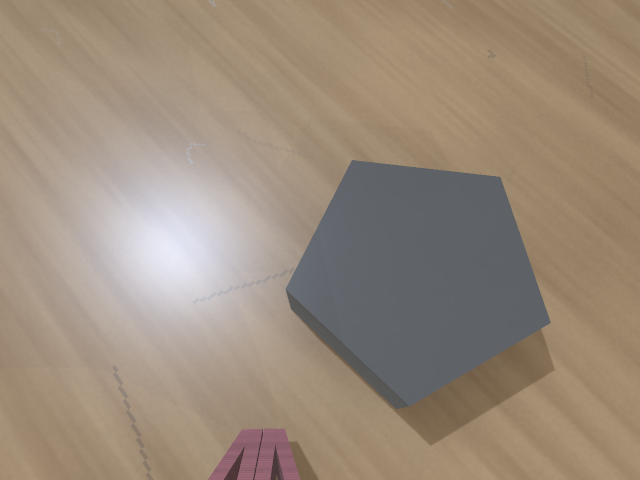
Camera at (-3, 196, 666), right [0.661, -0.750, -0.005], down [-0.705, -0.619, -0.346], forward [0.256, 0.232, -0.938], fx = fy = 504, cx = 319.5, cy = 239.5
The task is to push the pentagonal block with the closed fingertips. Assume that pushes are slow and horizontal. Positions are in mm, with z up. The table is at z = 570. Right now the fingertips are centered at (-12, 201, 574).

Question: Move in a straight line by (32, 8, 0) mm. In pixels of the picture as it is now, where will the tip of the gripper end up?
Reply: (348, 273)

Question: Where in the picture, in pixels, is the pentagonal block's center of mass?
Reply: (411, 277)

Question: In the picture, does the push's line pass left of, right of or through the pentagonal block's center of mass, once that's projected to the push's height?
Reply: Left of it

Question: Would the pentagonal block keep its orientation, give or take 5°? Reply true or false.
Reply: false
